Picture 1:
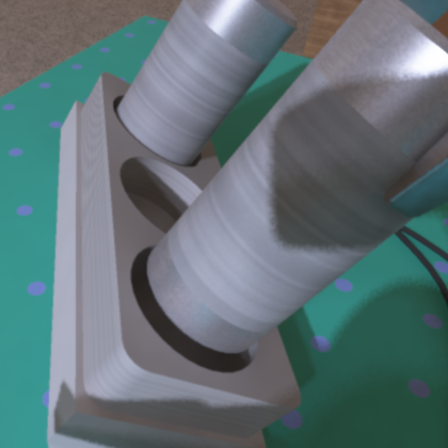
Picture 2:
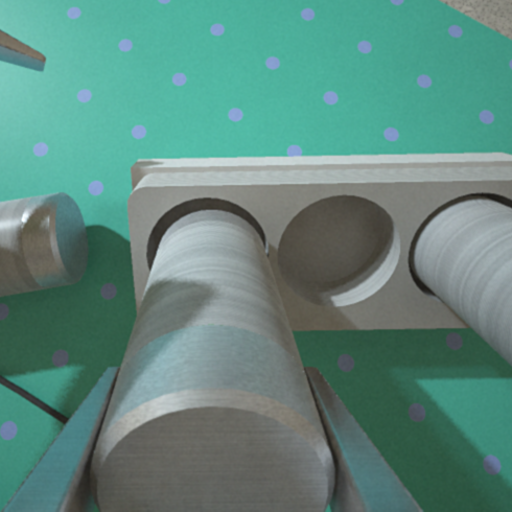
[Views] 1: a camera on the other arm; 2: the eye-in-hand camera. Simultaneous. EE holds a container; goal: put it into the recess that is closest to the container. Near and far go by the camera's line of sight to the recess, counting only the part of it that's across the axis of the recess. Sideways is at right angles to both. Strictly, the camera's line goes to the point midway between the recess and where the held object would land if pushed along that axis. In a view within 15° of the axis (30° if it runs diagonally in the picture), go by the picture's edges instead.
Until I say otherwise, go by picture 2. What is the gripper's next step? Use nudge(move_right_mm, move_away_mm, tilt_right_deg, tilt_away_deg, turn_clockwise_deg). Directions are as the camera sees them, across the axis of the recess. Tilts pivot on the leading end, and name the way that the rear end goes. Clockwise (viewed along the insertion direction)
nudge(-1.8, -0.7, 0, 0, 0)
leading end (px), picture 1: [200, 297]
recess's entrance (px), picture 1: [197, 303]
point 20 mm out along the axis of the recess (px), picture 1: [233, 268]
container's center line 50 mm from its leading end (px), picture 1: [304, 197]
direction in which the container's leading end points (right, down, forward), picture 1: [-0.53, 0.61, 0.59]
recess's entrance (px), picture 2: [207, 255]
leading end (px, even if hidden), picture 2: [211, 259]
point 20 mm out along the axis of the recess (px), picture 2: [207, 278]
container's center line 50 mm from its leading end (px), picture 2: [211, 332]
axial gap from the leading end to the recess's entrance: 0.0017 m
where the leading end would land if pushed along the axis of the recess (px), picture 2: [211, 257]
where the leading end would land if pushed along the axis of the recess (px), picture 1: [197, 300]
